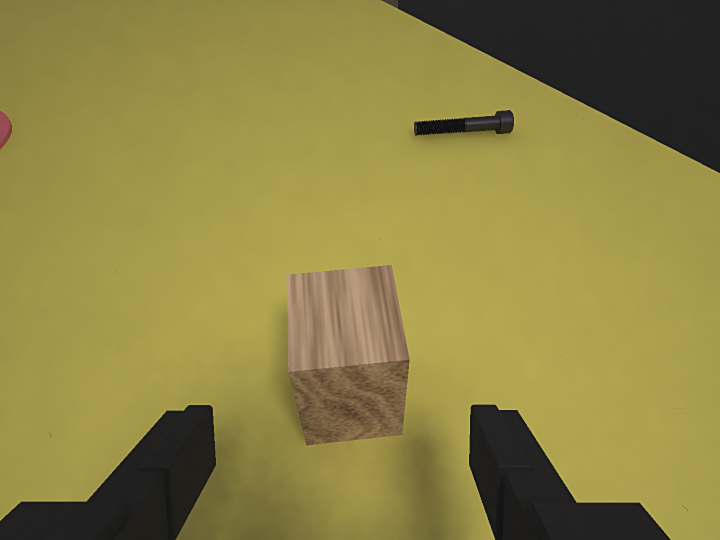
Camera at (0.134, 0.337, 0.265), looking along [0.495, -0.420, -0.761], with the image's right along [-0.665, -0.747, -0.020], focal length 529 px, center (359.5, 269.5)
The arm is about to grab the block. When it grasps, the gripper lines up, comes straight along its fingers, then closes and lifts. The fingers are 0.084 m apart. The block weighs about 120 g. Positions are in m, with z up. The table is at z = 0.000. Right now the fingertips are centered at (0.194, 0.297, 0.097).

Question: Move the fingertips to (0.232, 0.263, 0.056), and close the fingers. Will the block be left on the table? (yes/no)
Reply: no

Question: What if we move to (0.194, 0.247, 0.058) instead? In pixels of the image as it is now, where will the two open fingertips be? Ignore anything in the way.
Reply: (336, 398) and (534, 397)

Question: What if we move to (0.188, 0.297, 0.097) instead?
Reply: (223, 447) and (482, 447)

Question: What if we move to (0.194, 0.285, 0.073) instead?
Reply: (255, 442) and (481, 442)

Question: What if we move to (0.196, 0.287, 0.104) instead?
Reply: (231, 405) and (487, 404)

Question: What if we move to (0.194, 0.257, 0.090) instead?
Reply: (311, 375) and (537, 374)

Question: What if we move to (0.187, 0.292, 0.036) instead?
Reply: (267, 500) and (469, 500)

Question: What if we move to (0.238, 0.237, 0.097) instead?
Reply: (282, 268) and (482, 266)
